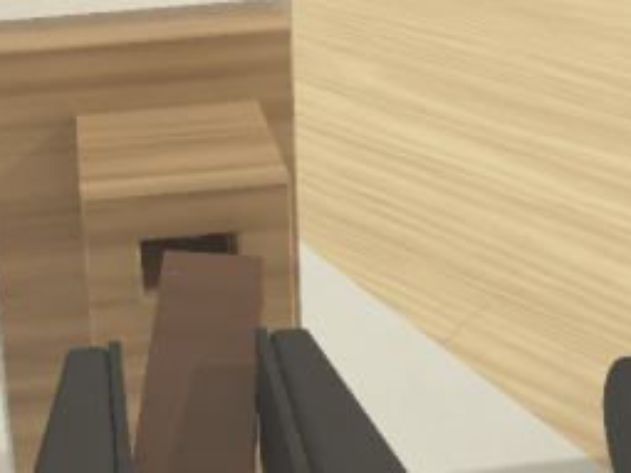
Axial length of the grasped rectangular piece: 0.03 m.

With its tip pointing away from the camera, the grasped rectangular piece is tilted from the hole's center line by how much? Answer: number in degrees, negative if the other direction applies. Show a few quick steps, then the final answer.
Tip at (214, 272)
20 mm back along its center line: (199, 423)
If it were straight, that would be at (242, 382)
The difference has a component of 38.7 px away from the camera
At about 8.34 px/mm, that's 38.7 / 8.34 = 4.6 mm
Its rear end leans asin(4.6 / 20) = 13° that way, so its tip points towards the camera
=> -13
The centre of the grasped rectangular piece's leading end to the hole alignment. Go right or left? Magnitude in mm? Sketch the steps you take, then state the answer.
Tip at (214, 272), hole at (190, 267)
Gap along the axis ≈ 3.4 mm
Pushed straight in, it lands at (210, 257)
Its miss has a component of 22.5 px right
Scale that way ≈ 8.16 px/mm
Offset = 22.5 / 8.16 = 2.8 mm
=> Left, 2.8 mm
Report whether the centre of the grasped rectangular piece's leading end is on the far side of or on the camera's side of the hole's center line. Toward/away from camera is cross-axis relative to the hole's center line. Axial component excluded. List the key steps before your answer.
Tip at (214, 272), hole at (190, 267)
Gap along the axis ≈ 3.4 mm
Pushed straight in, it lands at (210, 257)
Its miss has a component of 5.6 px towards the camera
Scale that way ≈ 7.28 px/mm
Offset = 5.6 / 7.28 = 0.8 mm
=> Camera's side
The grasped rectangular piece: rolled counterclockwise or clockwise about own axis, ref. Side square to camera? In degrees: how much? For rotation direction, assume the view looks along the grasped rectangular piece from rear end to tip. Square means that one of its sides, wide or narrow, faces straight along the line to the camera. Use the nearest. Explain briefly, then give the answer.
Across its tip, its midline runs from (170, 269) to (259, 275)
Square to the camera, that would run from (170, 266) to (259, 279)
So it's rolled about 6° counterclockwise
=> Counterclockwise, 6°
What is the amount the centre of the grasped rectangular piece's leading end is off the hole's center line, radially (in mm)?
2.9 mm
